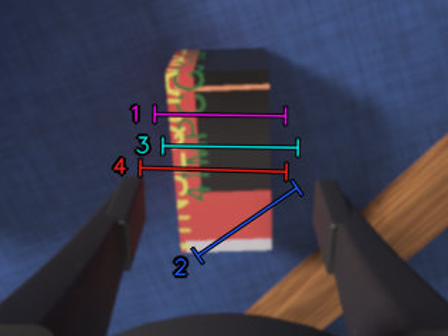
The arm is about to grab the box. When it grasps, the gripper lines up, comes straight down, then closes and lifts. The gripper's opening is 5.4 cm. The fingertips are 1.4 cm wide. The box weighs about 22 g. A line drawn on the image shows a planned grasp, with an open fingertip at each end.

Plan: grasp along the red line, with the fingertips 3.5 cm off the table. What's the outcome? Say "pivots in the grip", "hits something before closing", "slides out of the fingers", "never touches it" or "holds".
never touches it
